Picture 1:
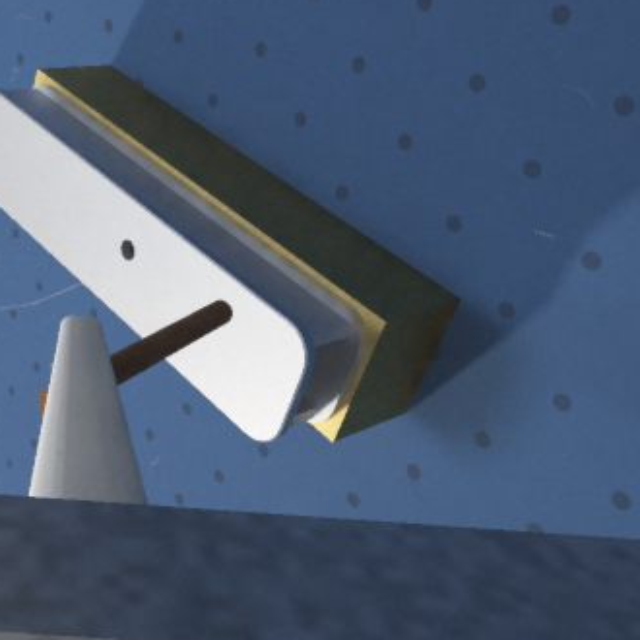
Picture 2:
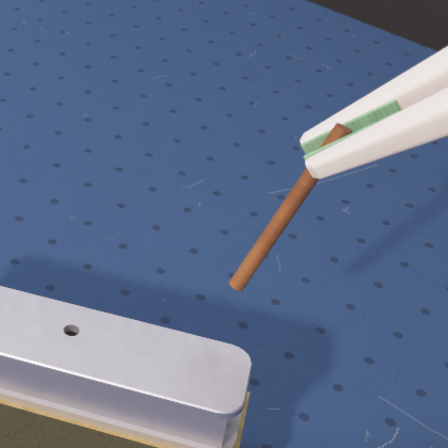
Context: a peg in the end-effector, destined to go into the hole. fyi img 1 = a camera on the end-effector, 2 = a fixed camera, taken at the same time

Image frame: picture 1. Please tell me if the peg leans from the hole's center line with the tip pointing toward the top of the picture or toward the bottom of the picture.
Up
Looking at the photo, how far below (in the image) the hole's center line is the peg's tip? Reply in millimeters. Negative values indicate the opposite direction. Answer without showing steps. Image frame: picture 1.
15.7
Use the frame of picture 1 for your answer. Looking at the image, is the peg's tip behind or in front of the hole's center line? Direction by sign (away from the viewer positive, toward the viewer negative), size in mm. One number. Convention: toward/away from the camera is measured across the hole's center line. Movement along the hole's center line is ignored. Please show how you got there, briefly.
Picture 1: tip at (221, 312), hole at (127, 250)
Picture 2: tip at (235, 286), hole at (71, 330)
Let g be the gap along the axis, d the offset away from picture 1's camera, and s the offset downward in picture 1
s ≈ 15.7 mm
In picture 1 it looks -14.0 mm out along the axis: 0.78 g + 0.63 d - 0.03 s = -14.0
In picture 2 it looks 16.8 mm out along the axis: 0.74 g - 0.31 d - 0.6 s = 16.8
Solving: g = 17.4 mm, d = -43.0 mm
Answer: -43.0
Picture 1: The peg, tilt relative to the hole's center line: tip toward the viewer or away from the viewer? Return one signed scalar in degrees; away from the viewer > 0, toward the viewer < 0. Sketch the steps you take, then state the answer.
If it were straight, the peg would be seen about 47° from end-on
It's seen about 27° from end-on
Its tail end leans 47 - 27 = 20° toward the viewer, so its tip points away from the viewer
Answer: 20
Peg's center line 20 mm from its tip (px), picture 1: (171, 339)
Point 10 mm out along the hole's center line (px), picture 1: (92, 257)
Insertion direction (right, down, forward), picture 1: [0.79, -0.16, 0.59]
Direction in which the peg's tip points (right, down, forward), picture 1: [0.51, -0.17, 0.84]
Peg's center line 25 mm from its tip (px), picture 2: (281, 218)
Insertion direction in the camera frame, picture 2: [-0.06, 0.83, 0.55]
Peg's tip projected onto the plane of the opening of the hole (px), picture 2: (226, 331)
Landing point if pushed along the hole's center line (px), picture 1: (287, 294)
